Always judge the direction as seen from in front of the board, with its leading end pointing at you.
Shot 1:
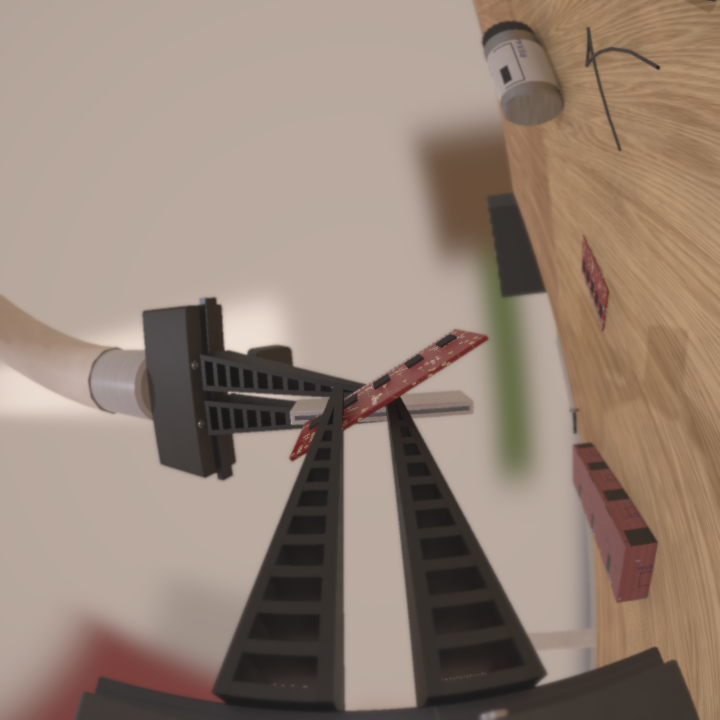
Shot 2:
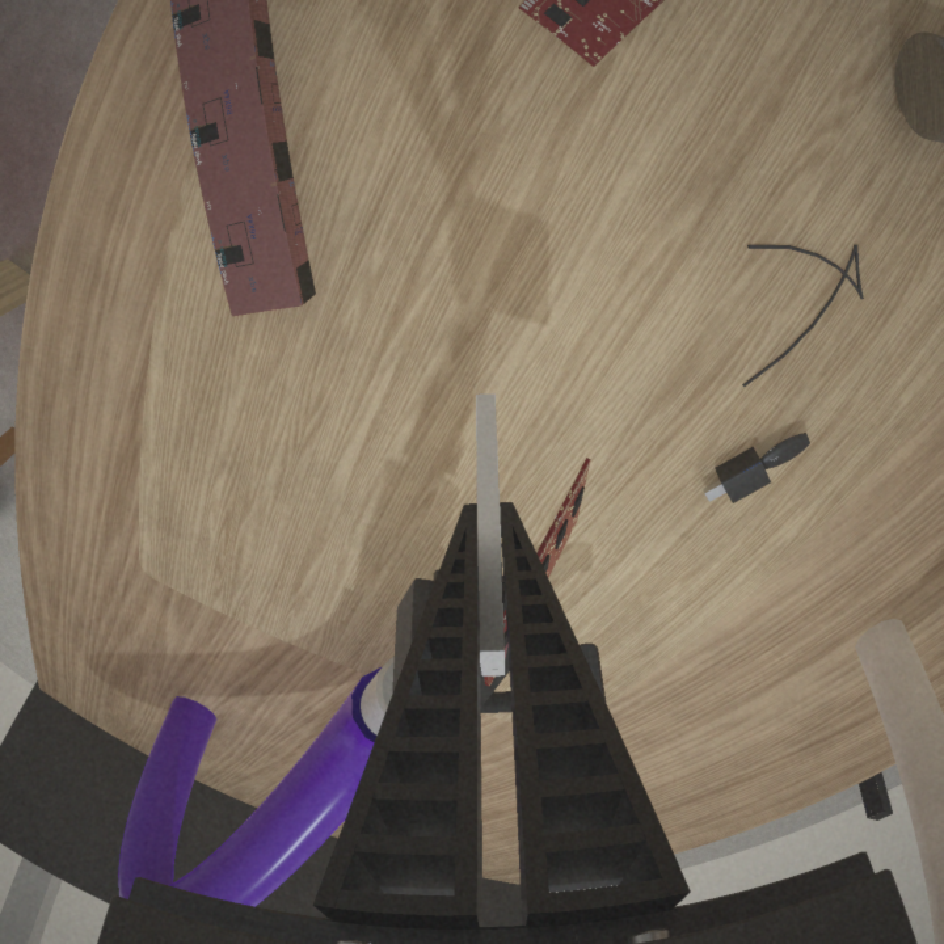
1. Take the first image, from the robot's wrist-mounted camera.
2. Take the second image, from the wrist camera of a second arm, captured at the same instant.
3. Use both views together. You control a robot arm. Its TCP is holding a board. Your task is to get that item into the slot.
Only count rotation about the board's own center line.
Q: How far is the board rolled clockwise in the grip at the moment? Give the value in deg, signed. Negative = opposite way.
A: 29
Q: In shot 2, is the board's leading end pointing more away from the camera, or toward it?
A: toward
